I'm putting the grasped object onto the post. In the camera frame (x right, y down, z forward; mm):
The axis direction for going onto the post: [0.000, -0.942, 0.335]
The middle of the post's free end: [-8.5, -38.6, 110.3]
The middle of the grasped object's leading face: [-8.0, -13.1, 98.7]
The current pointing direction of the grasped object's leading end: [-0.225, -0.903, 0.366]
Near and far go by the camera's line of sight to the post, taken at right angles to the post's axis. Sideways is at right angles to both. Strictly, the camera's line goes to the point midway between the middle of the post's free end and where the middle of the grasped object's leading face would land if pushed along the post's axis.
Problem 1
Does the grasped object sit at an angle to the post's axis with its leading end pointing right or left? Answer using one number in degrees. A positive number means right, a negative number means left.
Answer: -12.7
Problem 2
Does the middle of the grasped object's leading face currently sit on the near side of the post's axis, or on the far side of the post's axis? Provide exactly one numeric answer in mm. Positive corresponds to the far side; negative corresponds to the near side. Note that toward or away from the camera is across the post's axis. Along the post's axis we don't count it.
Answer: -2
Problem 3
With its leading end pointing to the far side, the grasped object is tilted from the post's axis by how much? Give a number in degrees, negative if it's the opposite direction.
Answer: 3.7
